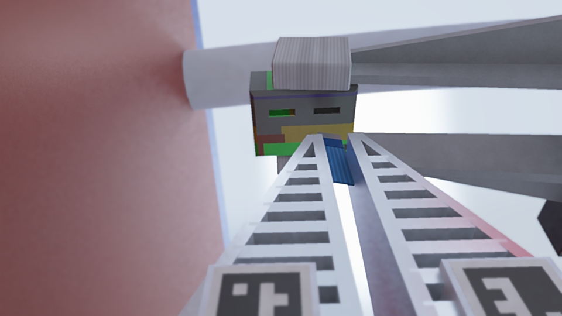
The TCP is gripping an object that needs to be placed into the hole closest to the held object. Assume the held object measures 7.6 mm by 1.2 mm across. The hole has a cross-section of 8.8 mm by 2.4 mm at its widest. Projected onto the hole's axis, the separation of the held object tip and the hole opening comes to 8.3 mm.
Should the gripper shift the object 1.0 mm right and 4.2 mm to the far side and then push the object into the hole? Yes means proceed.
No. That move goes the wrong way. Swing the object's tail end 11 degrees to the far side, pivoting on its tip. Turn it 11 degrees counterclockwise, as seen from its tail end. Shift the object 1.0 mm right and 4.2 mm to the near side. Then guide it straight in.
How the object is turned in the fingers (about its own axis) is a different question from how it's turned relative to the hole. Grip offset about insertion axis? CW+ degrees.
+11°
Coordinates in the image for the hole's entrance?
[326, 111]
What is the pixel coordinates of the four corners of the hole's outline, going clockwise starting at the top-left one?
[314, 108], [339, 107], [339, 113], [313, 114]
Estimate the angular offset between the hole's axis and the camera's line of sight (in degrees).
32
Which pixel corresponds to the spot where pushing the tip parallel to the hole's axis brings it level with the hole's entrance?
[325, 121]
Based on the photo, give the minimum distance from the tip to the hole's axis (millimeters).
4.3
